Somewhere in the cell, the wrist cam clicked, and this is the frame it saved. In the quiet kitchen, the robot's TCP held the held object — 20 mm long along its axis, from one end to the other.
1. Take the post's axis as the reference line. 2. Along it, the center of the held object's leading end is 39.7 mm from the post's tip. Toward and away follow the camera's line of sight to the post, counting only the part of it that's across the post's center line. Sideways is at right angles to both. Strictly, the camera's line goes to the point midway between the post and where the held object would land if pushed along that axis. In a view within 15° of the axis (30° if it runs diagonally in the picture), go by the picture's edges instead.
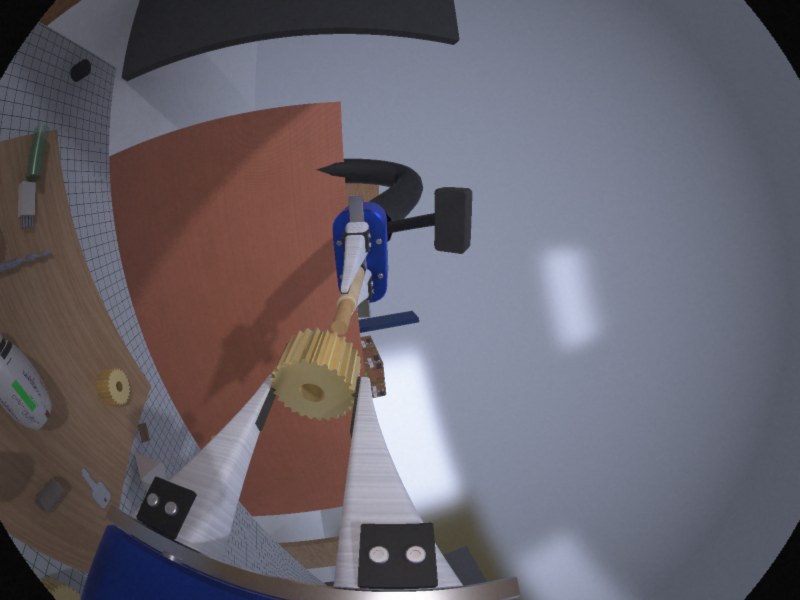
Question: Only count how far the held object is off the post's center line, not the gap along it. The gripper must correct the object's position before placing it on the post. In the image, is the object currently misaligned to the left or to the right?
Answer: To the left

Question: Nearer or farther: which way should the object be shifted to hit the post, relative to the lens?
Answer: Farther

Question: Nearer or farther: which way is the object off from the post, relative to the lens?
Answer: Nearer

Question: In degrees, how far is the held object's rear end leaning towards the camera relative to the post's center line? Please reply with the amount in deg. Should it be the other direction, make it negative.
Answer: 0.0
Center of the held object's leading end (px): [322, 360]
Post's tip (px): [339, 327]
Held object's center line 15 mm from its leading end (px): [314, 383]
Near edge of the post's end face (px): [341, 321]
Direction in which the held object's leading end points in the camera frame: [-0.01, -0.47, 0.88]
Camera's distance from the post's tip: 16.4 cm
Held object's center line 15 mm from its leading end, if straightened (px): [314, 383]
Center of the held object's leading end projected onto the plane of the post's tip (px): [337, 314]
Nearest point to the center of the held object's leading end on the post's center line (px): [325, 374]
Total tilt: 0.0°
